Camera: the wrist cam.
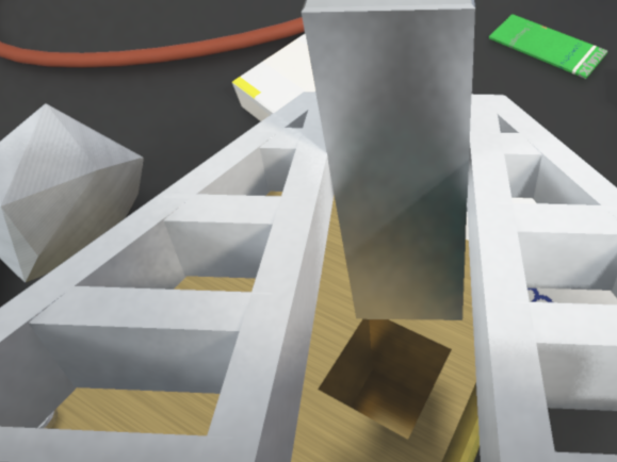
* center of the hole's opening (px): (386, 368)
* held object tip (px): (410, 275)
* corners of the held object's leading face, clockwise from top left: (365, 235), (458, 235), (462, 321), (356, 320)
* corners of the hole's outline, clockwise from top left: (368, 309), (451, 349), (408, 439), (317, 389)
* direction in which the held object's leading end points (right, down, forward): [0.05, 0.76, 0.64]
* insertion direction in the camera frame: [0.01, 0.78, 0.63]
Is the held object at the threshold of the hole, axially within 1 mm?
no
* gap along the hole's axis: 23.2 mm
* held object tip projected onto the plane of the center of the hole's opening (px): (409, 355)
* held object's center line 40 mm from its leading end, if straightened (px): (412, 49)
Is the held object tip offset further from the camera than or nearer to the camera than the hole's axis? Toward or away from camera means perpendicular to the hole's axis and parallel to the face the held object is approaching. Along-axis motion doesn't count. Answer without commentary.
further
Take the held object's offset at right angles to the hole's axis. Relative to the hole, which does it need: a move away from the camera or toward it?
toward
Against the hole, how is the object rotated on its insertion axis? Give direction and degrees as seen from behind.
Anticlockwise 25°
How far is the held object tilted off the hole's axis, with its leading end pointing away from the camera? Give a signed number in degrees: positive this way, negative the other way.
1
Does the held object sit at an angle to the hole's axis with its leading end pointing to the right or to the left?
right
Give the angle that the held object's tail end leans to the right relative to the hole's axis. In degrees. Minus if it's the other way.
-2
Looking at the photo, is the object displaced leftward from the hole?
No
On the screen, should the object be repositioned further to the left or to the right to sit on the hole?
It should be repositioned further to the left.
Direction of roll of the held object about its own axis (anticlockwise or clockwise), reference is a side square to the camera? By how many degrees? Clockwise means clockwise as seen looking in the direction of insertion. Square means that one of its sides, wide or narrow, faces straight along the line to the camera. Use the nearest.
clockwise, 5 deg
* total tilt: 3 deg
